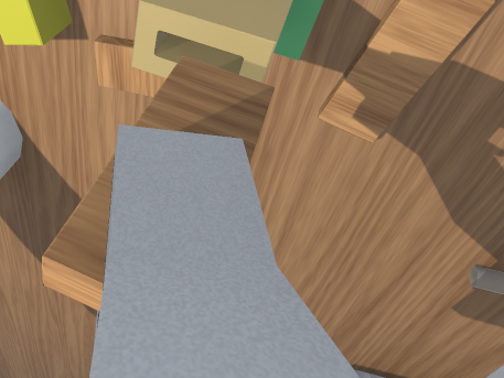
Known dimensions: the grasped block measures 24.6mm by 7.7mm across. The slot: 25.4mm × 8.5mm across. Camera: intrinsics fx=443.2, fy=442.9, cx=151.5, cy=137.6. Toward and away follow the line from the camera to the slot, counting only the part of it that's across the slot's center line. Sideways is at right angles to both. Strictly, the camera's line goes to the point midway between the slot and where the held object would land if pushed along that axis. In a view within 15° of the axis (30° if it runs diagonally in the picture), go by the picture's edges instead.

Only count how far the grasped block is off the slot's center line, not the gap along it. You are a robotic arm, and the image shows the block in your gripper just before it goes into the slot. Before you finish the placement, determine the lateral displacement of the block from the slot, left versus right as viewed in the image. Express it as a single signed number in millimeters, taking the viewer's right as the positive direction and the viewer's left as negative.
+10 mm
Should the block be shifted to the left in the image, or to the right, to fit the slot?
It should be shifted to the left.
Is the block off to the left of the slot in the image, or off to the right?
It's off to the right.
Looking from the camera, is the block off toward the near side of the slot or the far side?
Near side
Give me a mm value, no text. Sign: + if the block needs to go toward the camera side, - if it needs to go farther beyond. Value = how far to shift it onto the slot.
-4
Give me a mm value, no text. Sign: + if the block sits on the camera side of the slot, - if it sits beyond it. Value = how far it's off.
4
